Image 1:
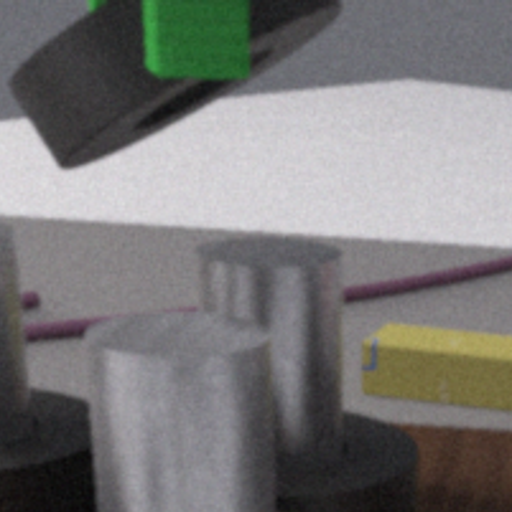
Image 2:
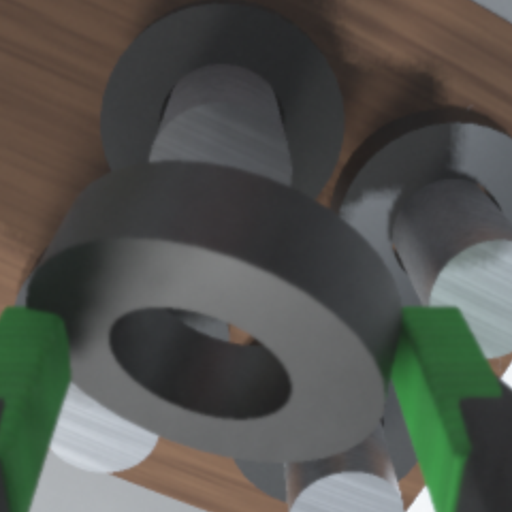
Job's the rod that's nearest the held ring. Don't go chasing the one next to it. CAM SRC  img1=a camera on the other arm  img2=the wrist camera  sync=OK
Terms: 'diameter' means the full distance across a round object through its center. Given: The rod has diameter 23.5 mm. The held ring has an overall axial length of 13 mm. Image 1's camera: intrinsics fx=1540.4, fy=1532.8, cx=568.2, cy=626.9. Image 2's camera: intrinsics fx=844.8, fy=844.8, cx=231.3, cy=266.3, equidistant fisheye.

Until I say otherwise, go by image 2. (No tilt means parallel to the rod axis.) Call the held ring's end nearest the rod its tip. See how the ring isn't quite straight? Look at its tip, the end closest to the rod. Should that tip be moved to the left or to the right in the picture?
Left
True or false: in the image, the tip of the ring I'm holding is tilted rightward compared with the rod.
True
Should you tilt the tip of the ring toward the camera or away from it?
away
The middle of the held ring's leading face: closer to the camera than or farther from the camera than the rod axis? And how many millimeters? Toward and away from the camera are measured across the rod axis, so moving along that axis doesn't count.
10 mm farther
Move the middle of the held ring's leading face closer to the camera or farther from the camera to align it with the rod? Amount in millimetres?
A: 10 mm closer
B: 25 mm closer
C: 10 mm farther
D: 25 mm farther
A
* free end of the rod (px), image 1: [268, 251]
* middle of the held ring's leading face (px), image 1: [203, 90]
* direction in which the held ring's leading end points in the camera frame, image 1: [0.48, 0.83, 0.29]
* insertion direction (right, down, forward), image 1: [-0.06, 0.91, 0.42]
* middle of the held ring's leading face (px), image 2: [227, 291]
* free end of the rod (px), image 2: [220, 173]
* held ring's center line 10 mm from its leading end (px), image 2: [205, 348]
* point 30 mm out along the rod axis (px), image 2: [217, 239]
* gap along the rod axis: 25 mm
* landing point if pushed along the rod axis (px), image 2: [228, 228]
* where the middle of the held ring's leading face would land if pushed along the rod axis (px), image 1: [210, 255]
